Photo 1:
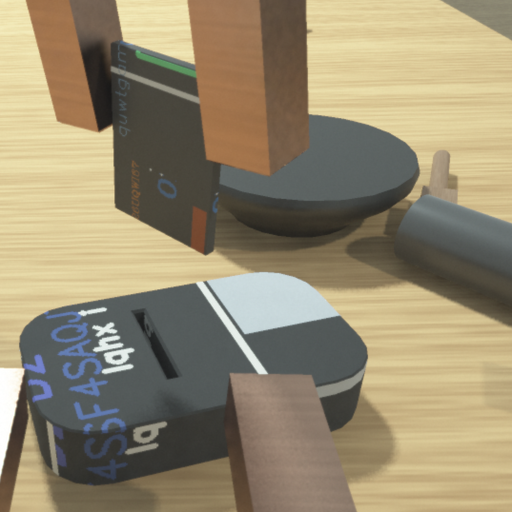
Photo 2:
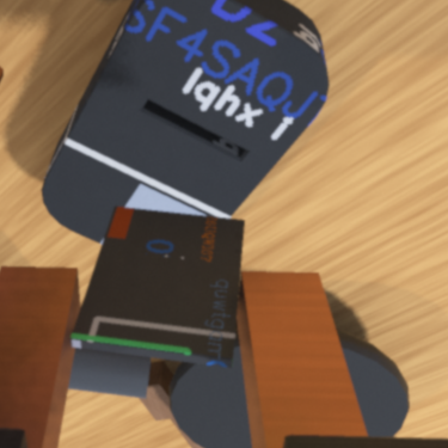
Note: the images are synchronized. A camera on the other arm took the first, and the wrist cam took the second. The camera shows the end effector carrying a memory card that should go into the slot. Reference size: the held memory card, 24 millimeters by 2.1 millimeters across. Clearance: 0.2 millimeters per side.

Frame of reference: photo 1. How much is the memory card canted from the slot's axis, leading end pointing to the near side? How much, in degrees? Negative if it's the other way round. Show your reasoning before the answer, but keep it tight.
If it were straight, the memory card would be seen about 62° from end-on
It's seen about 58° from end-on
Its rear end leans 62 - 58 = 4° to the near side, so its leading end points to the far side
Answer: -4
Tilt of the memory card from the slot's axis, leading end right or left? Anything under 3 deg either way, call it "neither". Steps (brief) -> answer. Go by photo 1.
Leading end at (161,229)
30 mm back along its center line: (165,70)
If it were straight, that would be at (162,66)
The difference has a component of 3.1 px right
At about 6.16 px/mm, that's 3.1 / 6.16 = 0.5 mm
Its rear end leans asin(0.5 / 30) = 1° that way, so its leading end points left
Answer: neither
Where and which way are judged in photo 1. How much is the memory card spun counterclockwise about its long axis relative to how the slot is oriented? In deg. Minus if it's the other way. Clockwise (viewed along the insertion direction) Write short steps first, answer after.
Across its leading end, its midline runs from (118,206) to (209,254)
Matched to the slot, that would run from (143,199) to (183,263)
So it's rolled about 28° counterclockwise
Answer: 28
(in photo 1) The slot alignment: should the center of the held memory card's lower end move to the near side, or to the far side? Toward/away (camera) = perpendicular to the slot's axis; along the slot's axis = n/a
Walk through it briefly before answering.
Photo 1: leading end at (161,229), slot at (154,341)
Photo 2: leading end at (179,216), slot at (195,130)
Let g be the gap along the axis, d the offset away from photo 1's camera, and s the offset to the right in photo 1
s ≈ 1.4 mm
In photo 1 it looks 21.3 mm out along the axis: 0.8 g + 0.61 d = 21.3
In photo 2 it looks -1.4 mm across the axis (right is positive): 0.73 d - 0.69 s = -1.4
Solving: g = 27.1 mm, d = -0.6 mm
Answer: Far side
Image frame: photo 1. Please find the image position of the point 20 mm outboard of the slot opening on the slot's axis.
(154,260)
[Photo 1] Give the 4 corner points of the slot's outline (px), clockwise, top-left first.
(133,311), (143,309), (179,375), (167,377)
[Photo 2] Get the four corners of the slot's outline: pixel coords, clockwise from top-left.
(147,100), (246,151), (240,159), (142,109)
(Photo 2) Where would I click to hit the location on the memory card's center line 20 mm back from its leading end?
(162,294)
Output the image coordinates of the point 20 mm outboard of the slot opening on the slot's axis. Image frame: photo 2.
(189,189)
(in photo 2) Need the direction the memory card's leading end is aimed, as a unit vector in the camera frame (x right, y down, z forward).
[0.16, -0.64, 0.75]
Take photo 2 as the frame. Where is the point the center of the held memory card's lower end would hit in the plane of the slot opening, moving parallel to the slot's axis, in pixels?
(188,132)
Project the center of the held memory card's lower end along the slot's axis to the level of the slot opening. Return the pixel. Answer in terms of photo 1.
(161,343)
